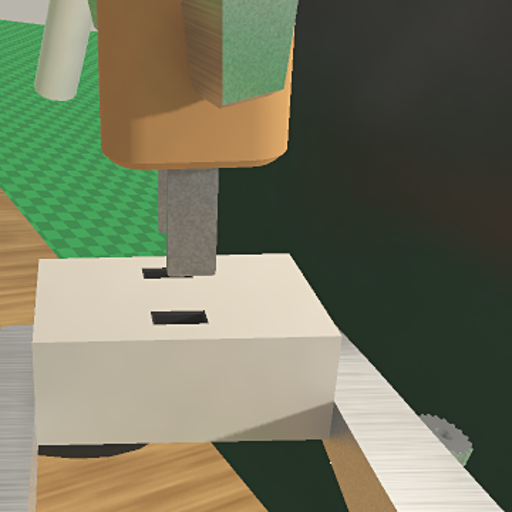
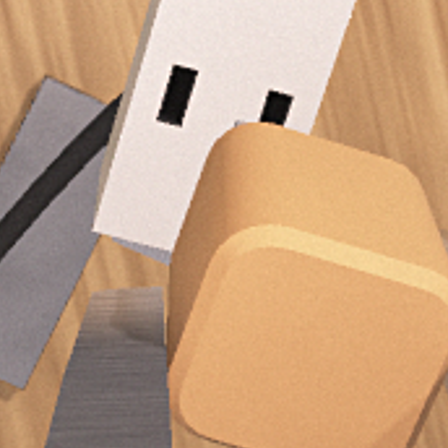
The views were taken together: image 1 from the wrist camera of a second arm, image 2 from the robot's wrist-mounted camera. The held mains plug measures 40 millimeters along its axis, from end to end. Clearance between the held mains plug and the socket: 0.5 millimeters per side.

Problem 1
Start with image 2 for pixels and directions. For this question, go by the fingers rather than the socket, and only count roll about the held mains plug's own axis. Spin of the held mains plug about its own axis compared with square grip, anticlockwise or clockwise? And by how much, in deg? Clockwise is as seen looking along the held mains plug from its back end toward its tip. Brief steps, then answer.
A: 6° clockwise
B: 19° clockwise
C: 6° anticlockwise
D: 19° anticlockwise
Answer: Across its tip, its midline runs from x=227, y=140 to x=339, y=174
Square in the fingers, that would run from x=224, y=158 to x=343, y=157
So it's rolled about 19° clockwise
Final answer: B

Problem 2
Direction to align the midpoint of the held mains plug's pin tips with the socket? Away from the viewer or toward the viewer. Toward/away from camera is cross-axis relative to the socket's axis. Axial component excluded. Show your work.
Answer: Image 2: tip at x=283, y=157, socket at x=224, y=108
Image 1: tip at x=184, y=251, socket at x=172, y=293
Let g be the gap along the axis, d the offset away from image 2's camera, and s the offset to the right in image 2
s ≈ 6.4 mm
In image 2 it looks 6.5 mm out along the axis: 0.4 g + 0.92 d - 0.05 s = 6.5
In image 1 it looks 6.0 mm out along the axis: 0.85 g - 0.3 d - 0.44 s = 6.0
Solving: g = 11.3 mm, d = 2.5 mm
Final answer: toward

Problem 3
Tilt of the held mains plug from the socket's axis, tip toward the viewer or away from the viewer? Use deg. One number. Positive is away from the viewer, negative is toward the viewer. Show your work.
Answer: Tip at x=283, y=157
30 mm back along its center line: x=305, y=300
If it were straight, that would be at x=310, y=295
The difference has a component of 3.9 px away from the viewer
At about 9.21 px/mm, that's 3.9 / 9.21 = 0.4 mm
Its back end leans asin(0.4 / 30) = 1° that way, so its tip points toward the viewer
Final answer: -1

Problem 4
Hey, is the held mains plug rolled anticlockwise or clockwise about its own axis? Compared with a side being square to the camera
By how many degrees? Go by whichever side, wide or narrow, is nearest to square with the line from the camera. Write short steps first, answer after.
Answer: Across its tip, its midline runs from x=227, y=140 to x=339, y=174
Square to the camera, that would run from x=225, y=166 to x=342, y=149
So it's rolled about 27° clockwise
Final answer: 27° clockwise

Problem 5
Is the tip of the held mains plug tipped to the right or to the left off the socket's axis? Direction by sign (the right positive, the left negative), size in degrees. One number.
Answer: 1

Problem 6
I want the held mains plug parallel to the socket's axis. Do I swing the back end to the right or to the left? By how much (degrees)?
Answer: 1° right

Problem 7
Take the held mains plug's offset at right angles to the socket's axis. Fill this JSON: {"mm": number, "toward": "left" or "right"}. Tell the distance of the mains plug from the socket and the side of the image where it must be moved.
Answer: {"mm": 6.4, "toward": "left"}

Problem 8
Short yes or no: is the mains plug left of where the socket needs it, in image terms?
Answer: No
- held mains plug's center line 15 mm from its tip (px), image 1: x=185, y=152
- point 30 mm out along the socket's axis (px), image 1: x=178, y=112
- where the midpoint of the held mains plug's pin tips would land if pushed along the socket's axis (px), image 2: x=276, y=119
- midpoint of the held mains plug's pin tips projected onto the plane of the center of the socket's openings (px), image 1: x=182, y=319
